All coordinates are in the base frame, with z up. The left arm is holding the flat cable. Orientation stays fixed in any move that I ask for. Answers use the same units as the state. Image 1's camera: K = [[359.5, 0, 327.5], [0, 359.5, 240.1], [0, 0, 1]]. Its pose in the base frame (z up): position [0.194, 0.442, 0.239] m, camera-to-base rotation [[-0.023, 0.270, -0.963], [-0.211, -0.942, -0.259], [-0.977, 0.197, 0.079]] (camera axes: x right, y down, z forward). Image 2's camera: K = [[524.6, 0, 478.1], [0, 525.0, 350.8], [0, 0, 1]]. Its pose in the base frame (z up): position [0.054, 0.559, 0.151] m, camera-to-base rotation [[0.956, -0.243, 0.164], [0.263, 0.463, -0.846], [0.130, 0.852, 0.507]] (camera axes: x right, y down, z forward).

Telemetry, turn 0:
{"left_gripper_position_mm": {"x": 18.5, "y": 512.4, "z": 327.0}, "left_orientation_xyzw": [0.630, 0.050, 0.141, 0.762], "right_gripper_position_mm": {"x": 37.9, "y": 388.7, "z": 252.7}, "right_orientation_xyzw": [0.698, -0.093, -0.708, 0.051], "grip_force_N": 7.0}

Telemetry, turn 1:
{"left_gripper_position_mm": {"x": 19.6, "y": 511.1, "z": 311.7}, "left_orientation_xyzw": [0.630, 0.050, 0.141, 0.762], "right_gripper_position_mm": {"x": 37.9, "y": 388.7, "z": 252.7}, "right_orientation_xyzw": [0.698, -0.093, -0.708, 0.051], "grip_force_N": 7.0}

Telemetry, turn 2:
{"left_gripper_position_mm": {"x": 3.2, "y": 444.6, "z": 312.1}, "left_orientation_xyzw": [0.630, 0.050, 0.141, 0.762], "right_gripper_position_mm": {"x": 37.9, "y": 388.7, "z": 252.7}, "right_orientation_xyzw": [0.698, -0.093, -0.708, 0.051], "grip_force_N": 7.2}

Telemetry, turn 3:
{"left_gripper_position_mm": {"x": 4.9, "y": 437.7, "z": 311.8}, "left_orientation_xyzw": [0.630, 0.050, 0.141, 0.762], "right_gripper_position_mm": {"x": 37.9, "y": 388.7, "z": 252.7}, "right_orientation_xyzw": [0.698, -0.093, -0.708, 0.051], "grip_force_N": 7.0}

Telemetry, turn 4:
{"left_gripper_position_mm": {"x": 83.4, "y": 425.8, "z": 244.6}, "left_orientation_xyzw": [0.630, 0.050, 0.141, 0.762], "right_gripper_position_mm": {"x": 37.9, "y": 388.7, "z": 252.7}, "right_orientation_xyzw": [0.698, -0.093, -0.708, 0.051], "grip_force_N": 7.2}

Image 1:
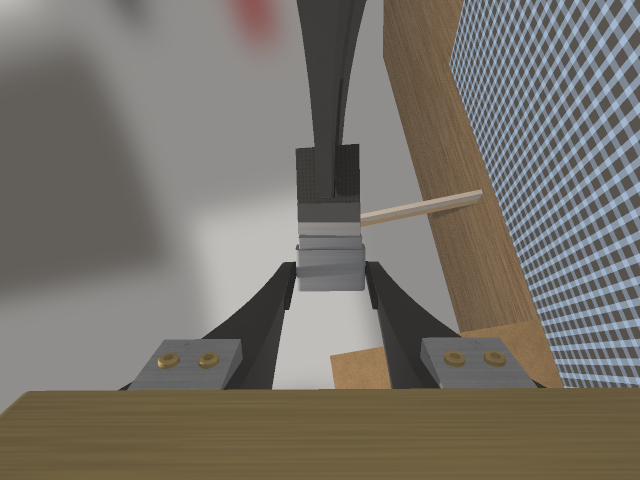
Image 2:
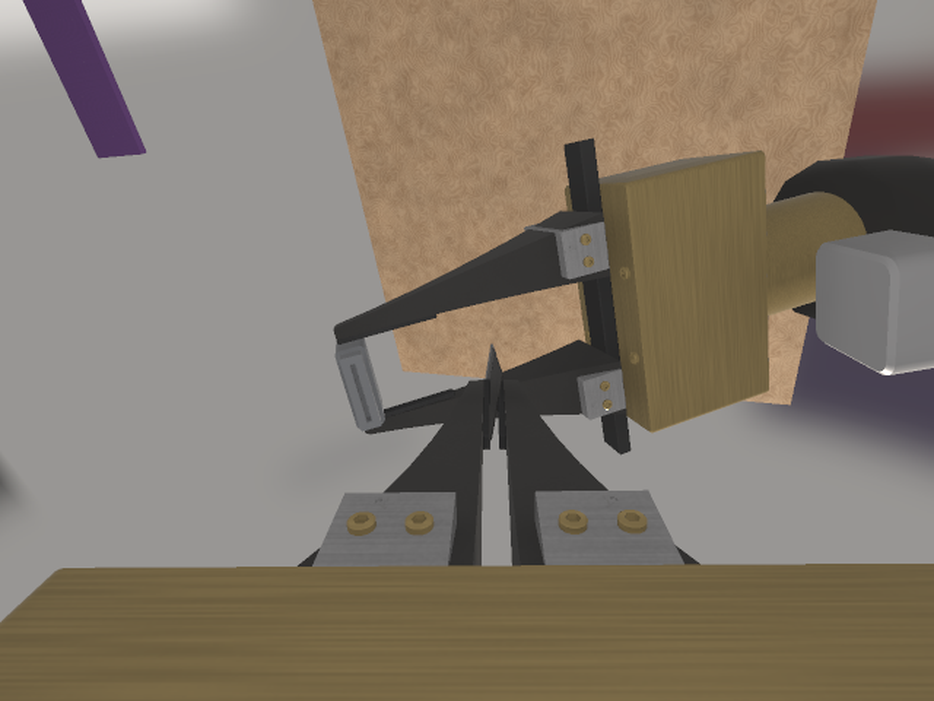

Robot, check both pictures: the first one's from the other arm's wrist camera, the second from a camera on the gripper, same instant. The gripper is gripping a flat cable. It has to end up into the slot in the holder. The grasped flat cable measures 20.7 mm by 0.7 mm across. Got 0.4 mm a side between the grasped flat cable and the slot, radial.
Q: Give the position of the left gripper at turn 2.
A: {"x": 3.2, "y": 444.6, "z": 312.1}
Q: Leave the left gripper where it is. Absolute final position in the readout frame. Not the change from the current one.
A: {"x": 83.4, "y": 425.8, "z": 244.6}
